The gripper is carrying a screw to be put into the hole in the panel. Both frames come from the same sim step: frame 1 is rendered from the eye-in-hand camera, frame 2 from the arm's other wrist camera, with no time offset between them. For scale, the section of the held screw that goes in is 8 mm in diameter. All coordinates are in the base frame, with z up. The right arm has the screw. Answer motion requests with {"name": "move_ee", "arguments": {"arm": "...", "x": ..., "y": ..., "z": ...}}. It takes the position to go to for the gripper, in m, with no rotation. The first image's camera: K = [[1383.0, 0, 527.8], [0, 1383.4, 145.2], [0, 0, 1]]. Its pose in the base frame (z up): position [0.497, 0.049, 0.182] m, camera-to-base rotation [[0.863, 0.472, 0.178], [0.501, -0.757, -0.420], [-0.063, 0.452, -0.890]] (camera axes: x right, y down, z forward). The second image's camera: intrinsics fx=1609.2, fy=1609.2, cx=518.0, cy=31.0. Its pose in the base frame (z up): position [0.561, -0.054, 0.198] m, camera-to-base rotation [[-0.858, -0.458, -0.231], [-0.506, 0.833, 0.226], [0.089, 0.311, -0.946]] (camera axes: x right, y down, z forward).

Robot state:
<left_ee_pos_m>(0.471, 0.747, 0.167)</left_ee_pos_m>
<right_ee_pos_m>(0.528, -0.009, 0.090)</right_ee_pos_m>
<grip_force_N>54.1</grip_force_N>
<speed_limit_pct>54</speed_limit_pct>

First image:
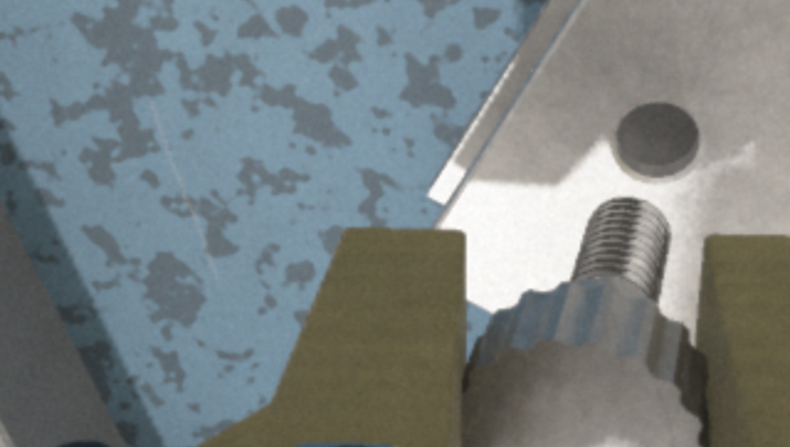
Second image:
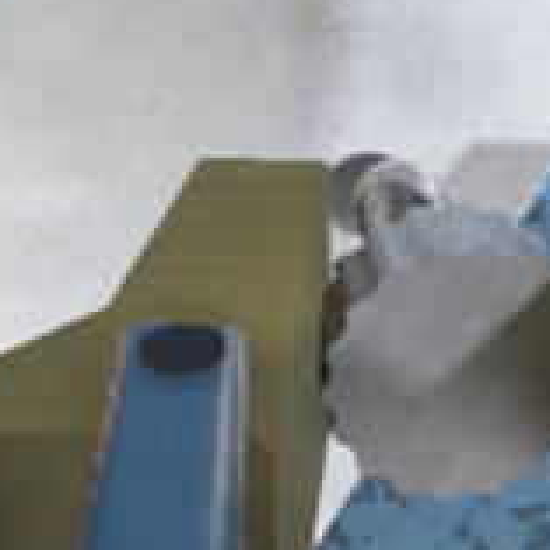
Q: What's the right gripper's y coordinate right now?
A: -0.009 m
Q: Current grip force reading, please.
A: 54.1 N
